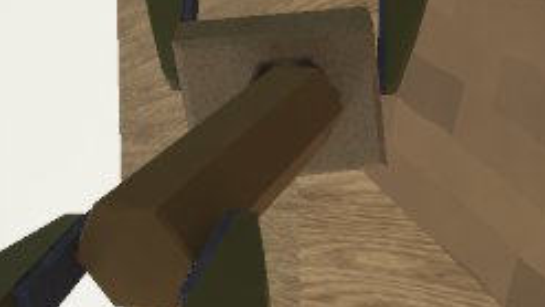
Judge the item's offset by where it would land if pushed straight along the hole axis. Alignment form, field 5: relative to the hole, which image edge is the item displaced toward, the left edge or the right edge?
Right edge
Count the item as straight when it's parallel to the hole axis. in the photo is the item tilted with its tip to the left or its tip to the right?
right
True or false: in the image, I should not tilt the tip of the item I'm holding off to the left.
False
